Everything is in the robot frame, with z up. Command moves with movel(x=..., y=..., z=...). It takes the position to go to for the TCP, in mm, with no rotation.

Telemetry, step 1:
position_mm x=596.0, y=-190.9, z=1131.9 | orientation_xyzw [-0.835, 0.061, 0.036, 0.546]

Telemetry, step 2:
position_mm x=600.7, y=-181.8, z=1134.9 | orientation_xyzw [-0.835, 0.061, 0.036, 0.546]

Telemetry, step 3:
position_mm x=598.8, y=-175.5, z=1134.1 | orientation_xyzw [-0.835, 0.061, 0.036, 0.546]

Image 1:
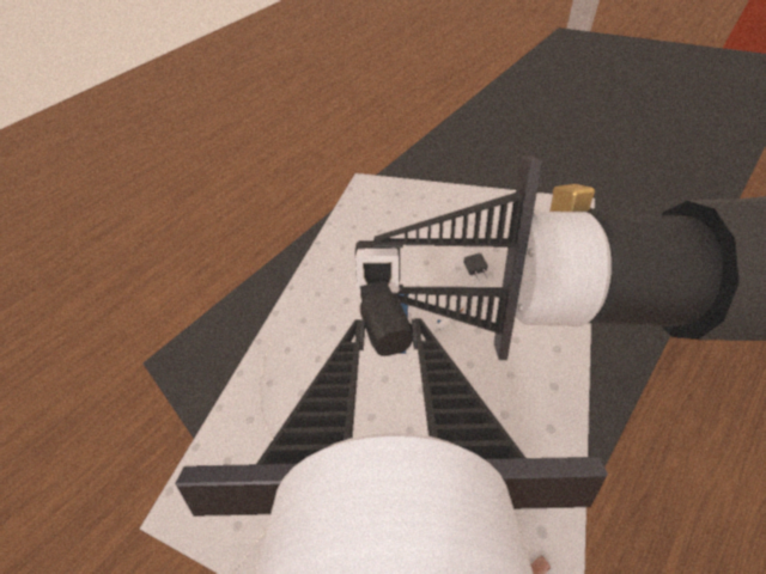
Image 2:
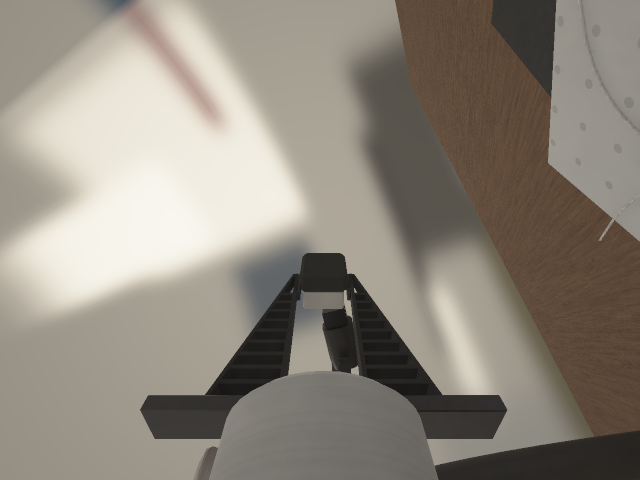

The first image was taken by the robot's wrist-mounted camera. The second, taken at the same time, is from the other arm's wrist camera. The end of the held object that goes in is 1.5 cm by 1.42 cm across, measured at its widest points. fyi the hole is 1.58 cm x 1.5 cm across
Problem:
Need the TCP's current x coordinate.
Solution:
598.8

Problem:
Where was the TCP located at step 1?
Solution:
x=596.0, y=-190.9, z=1131.9

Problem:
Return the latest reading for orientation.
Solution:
[-0.835, 0.061, 0.036, 0.546]
